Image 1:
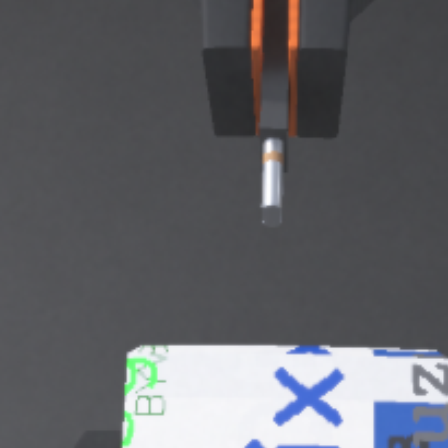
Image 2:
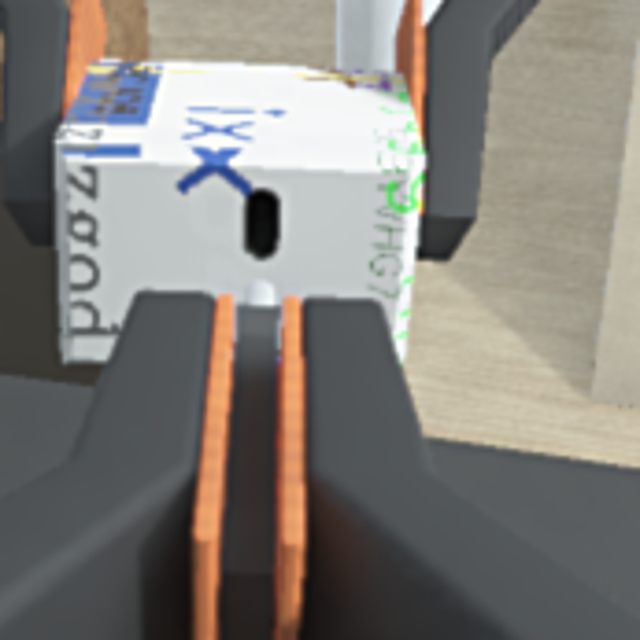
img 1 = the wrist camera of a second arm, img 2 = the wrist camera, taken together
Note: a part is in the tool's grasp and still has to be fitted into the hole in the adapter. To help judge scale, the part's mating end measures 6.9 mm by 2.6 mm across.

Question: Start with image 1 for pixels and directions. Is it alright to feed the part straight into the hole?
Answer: Yes. It's lined up and straight, so slide it straight in.

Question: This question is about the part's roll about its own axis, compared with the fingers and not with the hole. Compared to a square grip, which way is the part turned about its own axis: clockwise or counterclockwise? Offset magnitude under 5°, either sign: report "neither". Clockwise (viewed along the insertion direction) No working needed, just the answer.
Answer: neither
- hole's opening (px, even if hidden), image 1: (268, 361)
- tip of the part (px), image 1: (271, 216)
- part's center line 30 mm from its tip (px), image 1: (277, 39)
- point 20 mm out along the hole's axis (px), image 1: (271, 216)
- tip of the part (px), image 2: (258, 313)
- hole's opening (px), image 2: (261, 224)
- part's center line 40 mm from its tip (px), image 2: (246, 593)
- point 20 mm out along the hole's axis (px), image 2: (258, 313)
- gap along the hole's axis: 19.9 mm
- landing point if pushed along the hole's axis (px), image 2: (261, 224)
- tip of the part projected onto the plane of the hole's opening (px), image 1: (268, 361)
